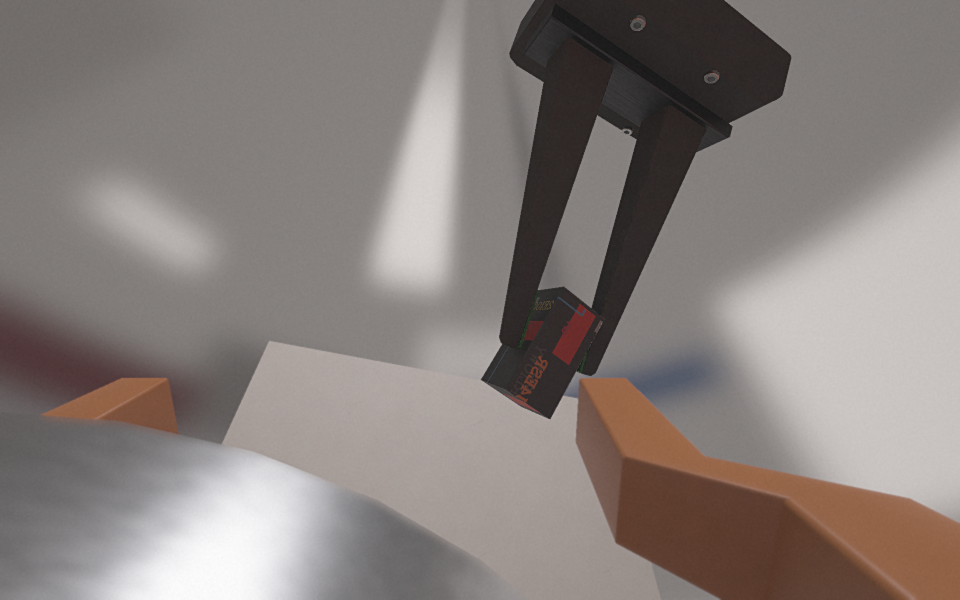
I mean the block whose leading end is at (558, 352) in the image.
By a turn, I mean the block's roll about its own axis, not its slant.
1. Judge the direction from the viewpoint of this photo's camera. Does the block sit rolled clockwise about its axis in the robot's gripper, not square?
Yes
